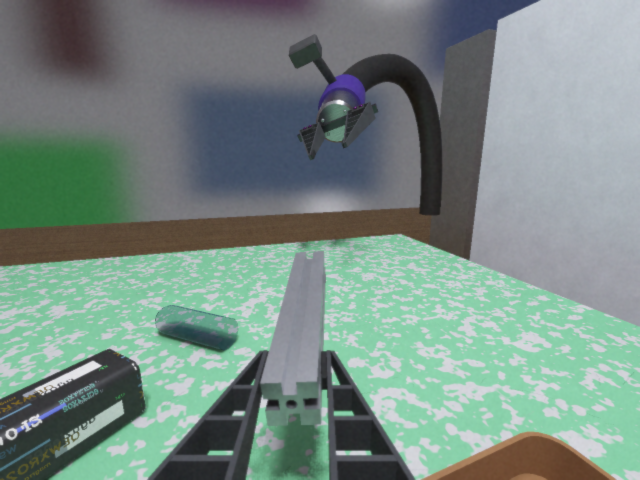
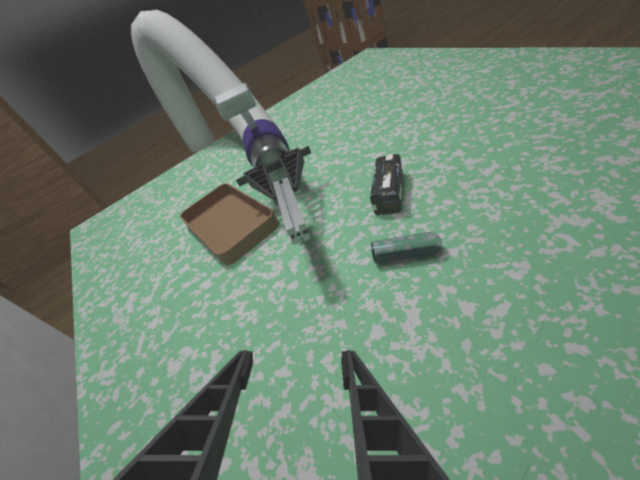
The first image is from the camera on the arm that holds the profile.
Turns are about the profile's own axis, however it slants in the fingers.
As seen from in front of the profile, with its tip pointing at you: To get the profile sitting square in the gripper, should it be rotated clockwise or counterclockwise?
Counterclockwise
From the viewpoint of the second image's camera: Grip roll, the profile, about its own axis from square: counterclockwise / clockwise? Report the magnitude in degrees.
4 deg clockwise
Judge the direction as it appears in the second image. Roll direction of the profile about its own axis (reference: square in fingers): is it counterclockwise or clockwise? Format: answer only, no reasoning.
Clockwise
